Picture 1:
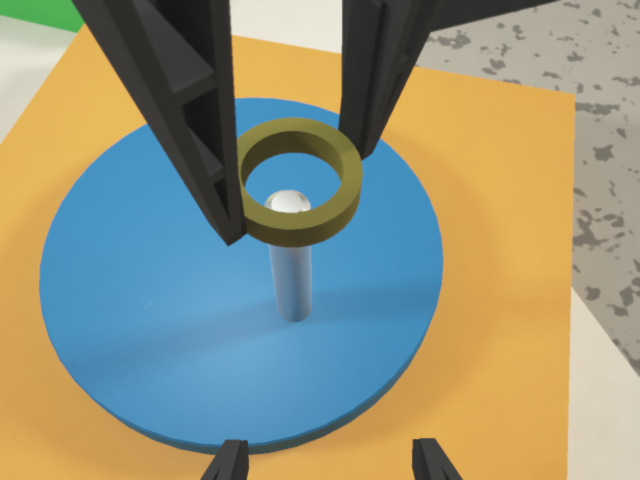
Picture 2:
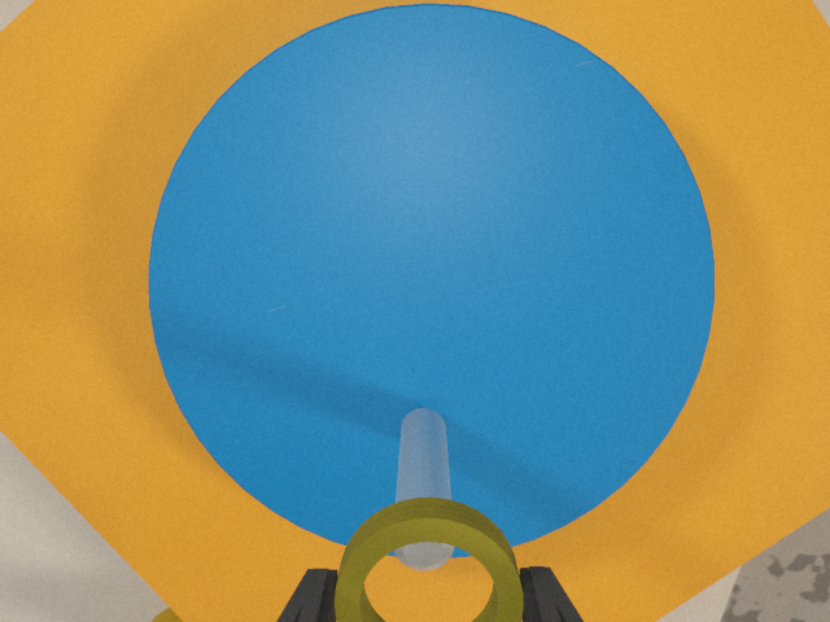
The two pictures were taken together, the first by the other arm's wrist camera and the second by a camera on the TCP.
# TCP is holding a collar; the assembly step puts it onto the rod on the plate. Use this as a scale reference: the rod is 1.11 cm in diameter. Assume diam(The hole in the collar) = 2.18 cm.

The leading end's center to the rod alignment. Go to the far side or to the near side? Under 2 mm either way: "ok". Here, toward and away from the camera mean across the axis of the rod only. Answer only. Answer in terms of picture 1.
ok

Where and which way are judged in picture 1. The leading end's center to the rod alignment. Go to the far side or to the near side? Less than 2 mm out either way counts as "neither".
neither
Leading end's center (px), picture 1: [293, 190]
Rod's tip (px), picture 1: [286, 203]
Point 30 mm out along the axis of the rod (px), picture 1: [280, 112]
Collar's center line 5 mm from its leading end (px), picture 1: [292, 176]
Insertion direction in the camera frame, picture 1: [-0.01, 0.51, 0.86]
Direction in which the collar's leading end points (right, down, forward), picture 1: [-0.01, 0.51, 0.86]
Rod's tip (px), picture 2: [423, 548]
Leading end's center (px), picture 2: [428, 578]
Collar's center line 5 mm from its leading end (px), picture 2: [428, 595]
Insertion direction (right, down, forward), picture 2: [0.01, -0.22, 0.98]
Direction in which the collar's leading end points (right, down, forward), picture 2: [0.01, -0.22, 0.98]
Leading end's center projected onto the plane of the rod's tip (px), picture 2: [428, 558]
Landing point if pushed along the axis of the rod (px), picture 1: [294, 207]

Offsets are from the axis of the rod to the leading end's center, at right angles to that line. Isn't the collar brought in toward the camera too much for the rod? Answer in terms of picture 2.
No

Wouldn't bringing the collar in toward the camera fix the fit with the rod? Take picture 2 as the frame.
Yes
